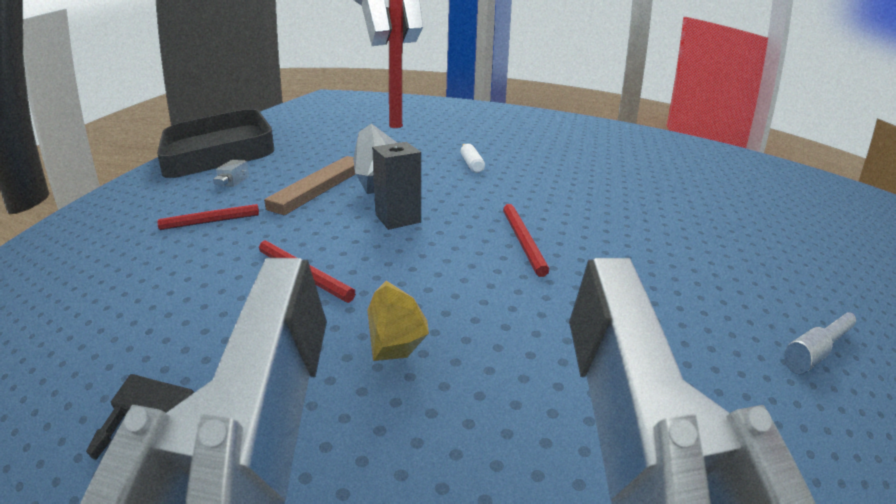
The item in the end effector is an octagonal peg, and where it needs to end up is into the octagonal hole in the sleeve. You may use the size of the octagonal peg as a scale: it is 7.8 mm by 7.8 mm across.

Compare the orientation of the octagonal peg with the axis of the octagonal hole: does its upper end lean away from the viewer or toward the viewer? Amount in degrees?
Toward, 0.2°
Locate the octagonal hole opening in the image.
(396, 149)
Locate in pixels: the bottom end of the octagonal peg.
(395, 126)
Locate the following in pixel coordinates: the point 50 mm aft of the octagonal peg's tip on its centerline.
(395, 46)
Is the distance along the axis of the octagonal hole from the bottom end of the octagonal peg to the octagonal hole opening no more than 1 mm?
No
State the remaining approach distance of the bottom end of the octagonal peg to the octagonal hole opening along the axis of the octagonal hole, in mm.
15 mm
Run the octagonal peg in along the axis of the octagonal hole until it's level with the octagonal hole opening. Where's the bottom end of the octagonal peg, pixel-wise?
(396, 149)
